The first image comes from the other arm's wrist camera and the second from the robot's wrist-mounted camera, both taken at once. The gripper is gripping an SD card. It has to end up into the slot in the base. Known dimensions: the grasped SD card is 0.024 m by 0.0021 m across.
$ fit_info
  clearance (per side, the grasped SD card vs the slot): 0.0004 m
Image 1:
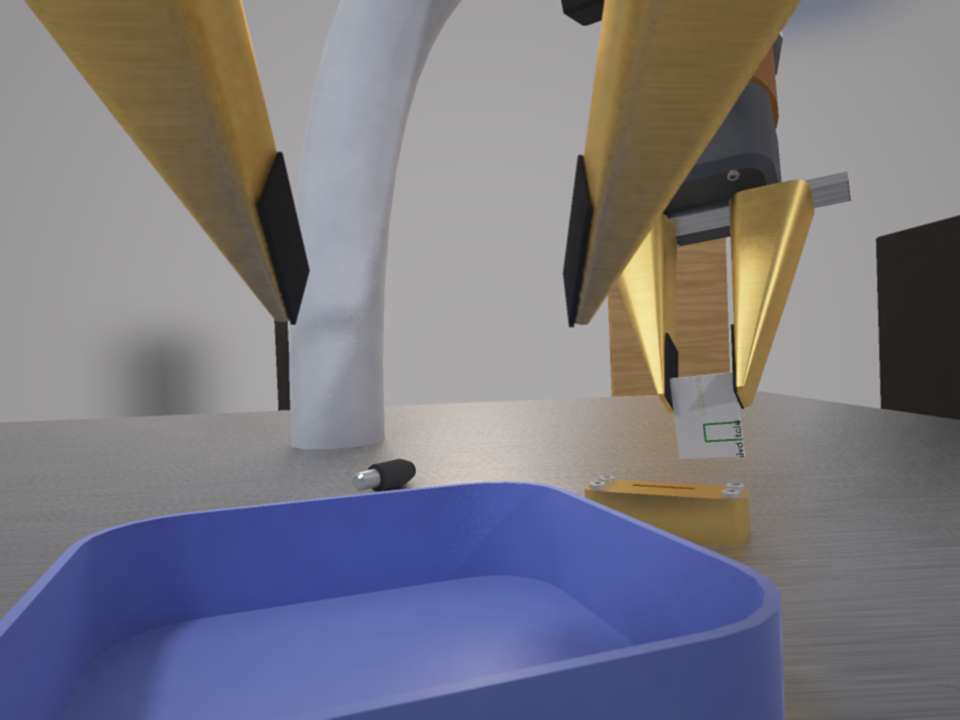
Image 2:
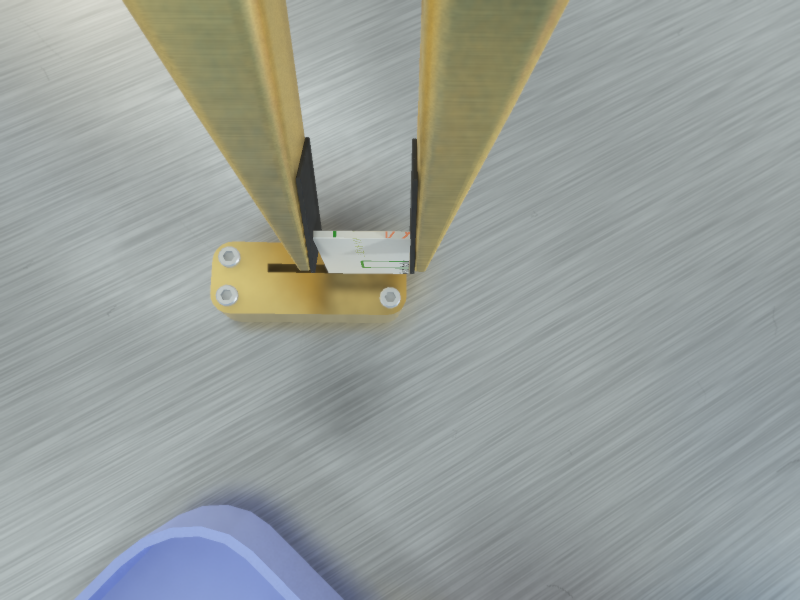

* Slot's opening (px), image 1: [663, 486]
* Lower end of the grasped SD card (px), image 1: [711, 458]
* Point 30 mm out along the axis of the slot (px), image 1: [660, 412]
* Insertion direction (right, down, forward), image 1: [0.04, 1.00, 0.02]
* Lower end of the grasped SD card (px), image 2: [368, 270]
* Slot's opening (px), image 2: [306, 268]
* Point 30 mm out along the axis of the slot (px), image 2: [297, 240]
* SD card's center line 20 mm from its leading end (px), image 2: [364, 249]
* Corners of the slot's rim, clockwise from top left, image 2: [267, 263], [344, 264], [344, 273], [267, 272]
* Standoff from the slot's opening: 13.0 mm
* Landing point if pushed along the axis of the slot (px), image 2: [367, 280]
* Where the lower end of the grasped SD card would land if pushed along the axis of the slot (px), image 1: [712, 491]
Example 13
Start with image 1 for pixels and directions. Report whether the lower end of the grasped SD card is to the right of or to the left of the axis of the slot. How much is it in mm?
18.7 mm right
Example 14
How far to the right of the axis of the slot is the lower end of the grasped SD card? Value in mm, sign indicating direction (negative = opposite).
+18.7
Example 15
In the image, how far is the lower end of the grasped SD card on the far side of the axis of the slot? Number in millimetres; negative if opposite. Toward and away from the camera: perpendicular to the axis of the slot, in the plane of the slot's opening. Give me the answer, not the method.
-7.3
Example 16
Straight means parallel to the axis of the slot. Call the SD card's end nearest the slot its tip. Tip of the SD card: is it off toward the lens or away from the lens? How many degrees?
Toward the lens, 2.4°
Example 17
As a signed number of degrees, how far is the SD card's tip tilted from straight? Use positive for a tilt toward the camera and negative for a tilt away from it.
+2.4°
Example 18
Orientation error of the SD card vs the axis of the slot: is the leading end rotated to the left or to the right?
Right
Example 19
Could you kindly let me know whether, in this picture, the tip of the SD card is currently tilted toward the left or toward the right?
The tip is tilted toward the right.
